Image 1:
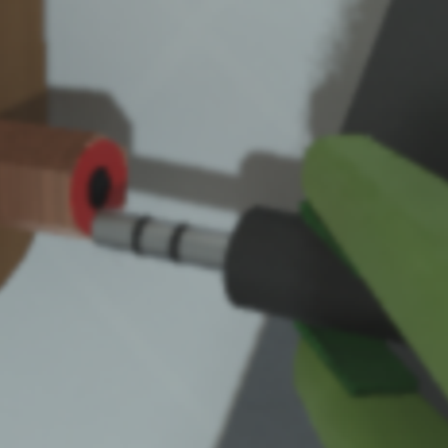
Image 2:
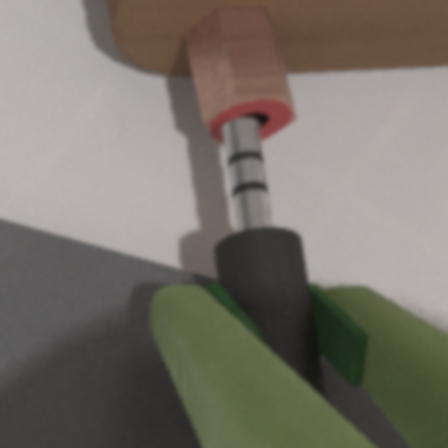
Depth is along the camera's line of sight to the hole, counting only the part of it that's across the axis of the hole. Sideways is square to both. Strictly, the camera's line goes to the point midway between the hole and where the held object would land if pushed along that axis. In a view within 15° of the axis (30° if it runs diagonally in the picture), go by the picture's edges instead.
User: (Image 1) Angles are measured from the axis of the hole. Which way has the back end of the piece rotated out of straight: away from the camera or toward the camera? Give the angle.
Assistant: Away from the camera, 4°
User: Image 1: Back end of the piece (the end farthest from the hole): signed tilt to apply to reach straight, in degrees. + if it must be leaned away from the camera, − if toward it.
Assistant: -4°
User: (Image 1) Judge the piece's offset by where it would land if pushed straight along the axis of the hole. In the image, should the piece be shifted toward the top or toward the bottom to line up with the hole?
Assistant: Toward the top
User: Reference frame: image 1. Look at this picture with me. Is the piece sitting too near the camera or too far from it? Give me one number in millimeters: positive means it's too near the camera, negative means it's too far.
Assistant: +2.0 mm
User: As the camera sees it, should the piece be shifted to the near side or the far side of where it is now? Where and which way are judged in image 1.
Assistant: the far side
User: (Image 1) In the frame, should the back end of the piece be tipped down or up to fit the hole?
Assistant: up
